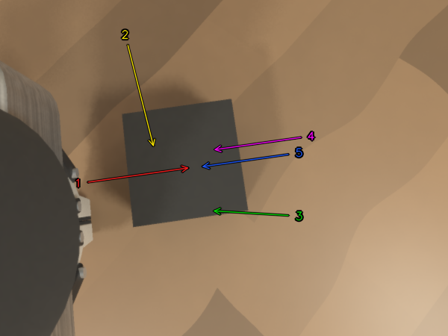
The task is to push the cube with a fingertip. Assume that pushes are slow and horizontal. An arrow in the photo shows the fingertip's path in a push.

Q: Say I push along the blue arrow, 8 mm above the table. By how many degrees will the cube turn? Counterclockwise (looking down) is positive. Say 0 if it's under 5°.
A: 0
